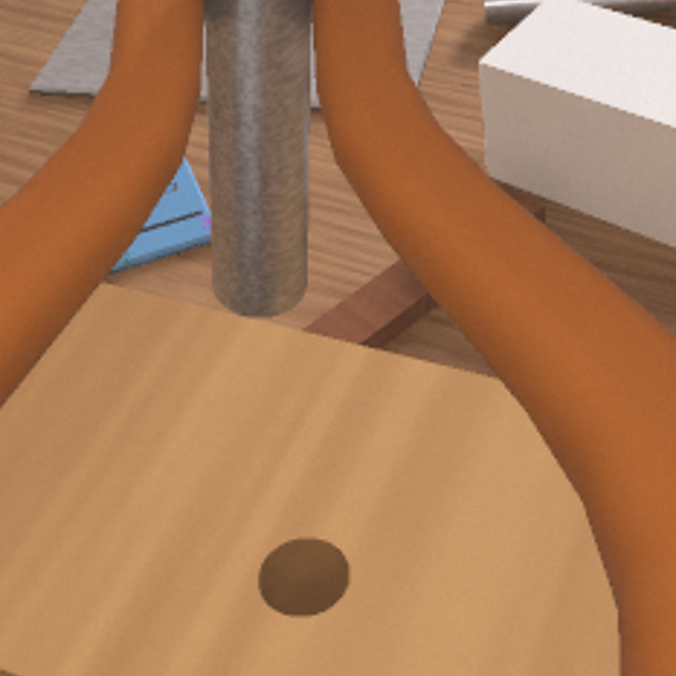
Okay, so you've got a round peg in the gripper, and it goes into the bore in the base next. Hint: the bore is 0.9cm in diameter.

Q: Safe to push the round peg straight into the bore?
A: No. Tilt the round peg's tail end 6° left and 6° away from the camera, pivoting on its tip. Move the round peg 1 mm away from the camera. Then push it straight in.

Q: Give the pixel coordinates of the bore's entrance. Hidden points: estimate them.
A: (304,576)

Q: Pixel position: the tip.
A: (259,281)

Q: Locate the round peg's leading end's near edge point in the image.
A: (265,318)

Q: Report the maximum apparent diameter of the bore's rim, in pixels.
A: 93

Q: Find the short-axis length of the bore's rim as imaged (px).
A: 78

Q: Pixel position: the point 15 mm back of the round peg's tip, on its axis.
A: (259,149)

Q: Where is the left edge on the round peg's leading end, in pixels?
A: (212,286)

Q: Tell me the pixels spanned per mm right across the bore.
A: 10.4

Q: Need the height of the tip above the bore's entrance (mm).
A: 38

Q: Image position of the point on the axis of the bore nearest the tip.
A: (253,275)

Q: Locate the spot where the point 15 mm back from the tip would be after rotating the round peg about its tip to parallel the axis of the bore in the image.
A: (236,140)

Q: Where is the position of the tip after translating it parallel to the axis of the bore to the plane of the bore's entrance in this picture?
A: (309,583)
